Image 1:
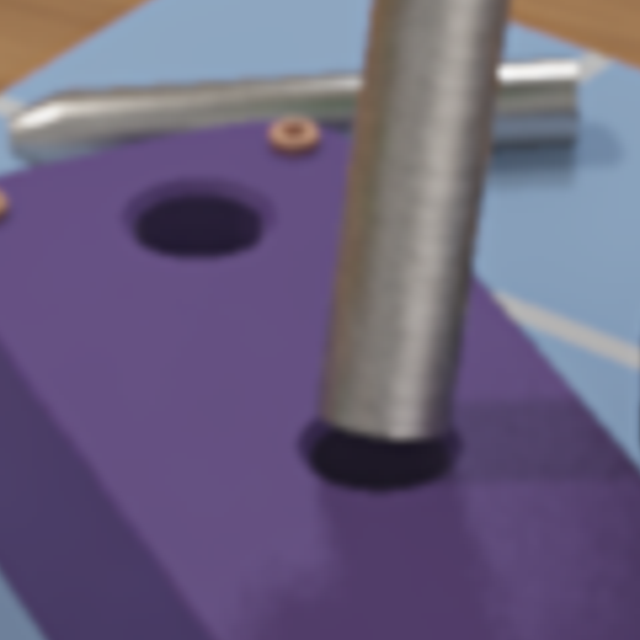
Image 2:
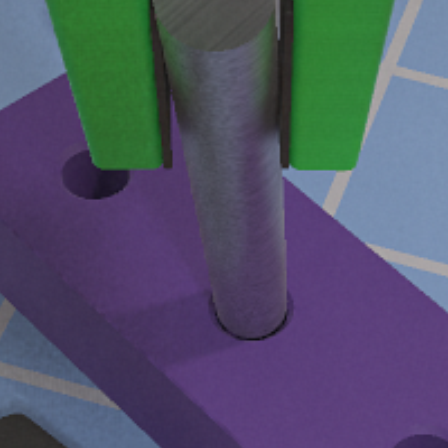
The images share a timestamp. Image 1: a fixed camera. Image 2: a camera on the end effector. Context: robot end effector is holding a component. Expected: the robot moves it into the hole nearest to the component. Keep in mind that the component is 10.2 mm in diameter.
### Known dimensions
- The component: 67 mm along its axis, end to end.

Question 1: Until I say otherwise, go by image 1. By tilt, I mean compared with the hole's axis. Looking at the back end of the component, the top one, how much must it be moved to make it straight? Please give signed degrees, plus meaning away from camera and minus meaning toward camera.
-19.0°
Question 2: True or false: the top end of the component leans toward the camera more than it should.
False
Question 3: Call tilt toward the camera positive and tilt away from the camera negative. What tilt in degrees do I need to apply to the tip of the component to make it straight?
-19.0°
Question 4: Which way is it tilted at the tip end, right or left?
left
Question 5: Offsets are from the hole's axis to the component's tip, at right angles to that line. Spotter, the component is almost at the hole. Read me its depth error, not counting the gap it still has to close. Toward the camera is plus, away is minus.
-0.9 mm
